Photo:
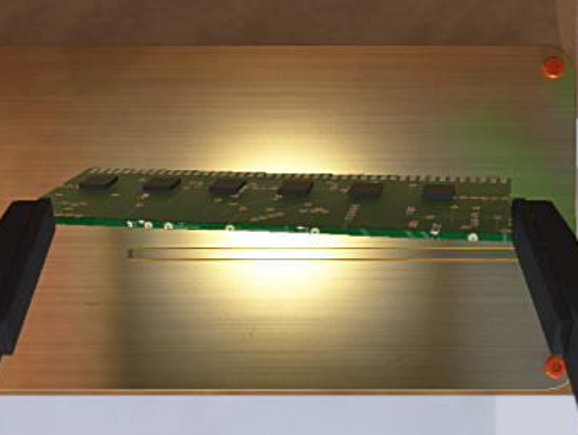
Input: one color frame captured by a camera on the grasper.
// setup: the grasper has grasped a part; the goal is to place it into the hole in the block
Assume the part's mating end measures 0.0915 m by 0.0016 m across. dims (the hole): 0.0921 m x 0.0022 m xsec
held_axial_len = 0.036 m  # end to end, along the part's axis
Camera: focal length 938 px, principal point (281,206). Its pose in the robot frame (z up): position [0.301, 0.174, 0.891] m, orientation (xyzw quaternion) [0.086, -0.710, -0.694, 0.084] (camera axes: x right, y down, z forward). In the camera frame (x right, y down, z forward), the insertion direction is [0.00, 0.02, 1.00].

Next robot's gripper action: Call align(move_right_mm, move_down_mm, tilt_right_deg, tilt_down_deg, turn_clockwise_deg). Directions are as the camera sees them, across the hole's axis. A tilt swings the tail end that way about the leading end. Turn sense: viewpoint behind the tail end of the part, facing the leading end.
align(9.0, 17.0, 13, -18, 0)
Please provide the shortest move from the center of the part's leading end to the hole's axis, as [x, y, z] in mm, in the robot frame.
[-8.7, -2.1, 17.0]
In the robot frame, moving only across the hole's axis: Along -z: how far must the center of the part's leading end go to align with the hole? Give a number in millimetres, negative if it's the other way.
-17.0
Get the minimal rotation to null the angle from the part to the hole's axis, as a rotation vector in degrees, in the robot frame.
[18, 4, -13]
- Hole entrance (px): (328,254)
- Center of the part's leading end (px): (289,176)
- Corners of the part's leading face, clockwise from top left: (99,168), (499,177), (499,185), (100,174)
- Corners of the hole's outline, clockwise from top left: (135,249), (520,249), (520,258), (135,258)
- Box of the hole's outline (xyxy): [135, 249, 520, 258]
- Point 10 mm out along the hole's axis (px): (330,255)
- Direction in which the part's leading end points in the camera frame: [0.23, -0.29, 0.93]
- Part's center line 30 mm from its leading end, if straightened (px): (291,166)
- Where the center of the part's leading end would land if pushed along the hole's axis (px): (289,180)
